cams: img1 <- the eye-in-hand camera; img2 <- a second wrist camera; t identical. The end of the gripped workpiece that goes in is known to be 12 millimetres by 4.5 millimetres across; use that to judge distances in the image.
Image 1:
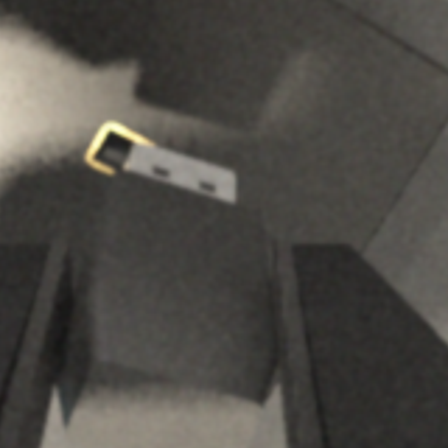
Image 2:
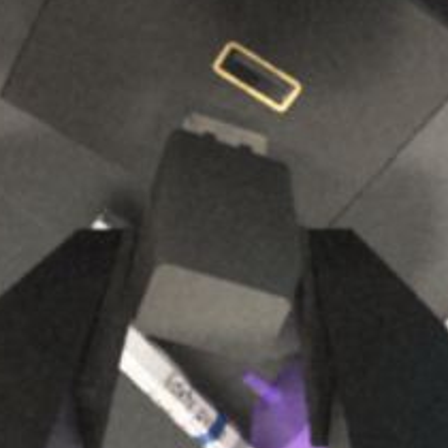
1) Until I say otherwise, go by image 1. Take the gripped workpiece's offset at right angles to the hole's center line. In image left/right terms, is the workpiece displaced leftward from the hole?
No
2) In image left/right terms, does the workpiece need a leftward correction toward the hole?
Yes
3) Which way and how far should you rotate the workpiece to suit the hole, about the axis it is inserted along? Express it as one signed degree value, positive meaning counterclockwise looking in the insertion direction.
-11°
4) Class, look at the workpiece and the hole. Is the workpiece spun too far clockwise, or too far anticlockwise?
anticlockwise
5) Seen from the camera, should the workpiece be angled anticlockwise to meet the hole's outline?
No
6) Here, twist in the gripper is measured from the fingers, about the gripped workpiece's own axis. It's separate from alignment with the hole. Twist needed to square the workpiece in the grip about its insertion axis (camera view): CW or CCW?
CCW
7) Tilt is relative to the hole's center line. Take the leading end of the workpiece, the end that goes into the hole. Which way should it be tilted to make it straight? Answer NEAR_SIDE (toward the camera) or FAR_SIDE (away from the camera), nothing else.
FAR_SIDE
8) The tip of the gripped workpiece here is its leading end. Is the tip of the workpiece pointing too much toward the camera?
Yes
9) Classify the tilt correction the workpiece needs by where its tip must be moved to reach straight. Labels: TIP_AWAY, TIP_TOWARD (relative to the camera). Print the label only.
TIP_AWAY
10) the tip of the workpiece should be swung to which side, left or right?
left
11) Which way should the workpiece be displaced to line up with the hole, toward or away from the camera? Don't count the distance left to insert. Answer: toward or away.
away
